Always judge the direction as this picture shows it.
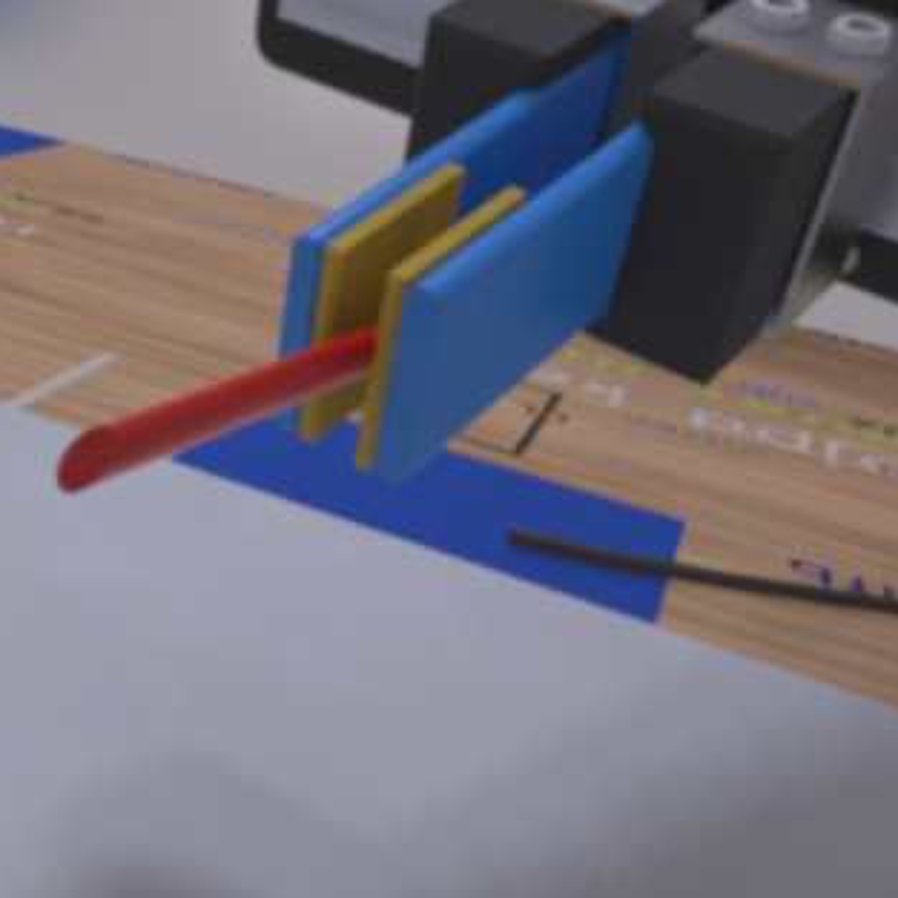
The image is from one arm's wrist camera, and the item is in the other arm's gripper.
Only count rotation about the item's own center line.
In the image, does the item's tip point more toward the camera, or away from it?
toward
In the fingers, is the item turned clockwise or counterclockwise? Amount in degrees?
27.7° clockwise
